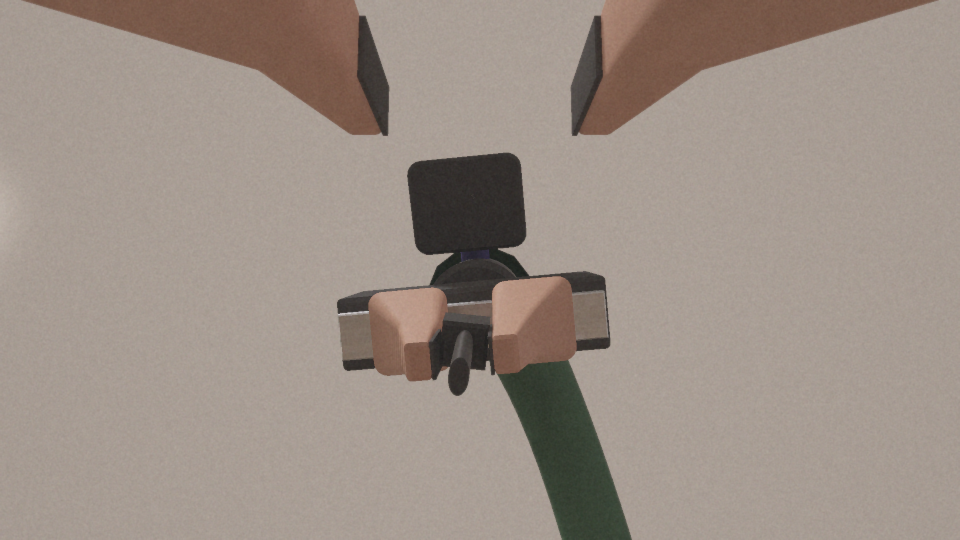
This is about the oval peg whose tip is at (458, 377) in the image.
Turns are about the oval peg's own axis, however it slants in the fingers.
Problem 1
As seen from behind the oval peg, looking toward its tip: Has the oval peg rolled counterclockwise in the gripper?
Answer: yes
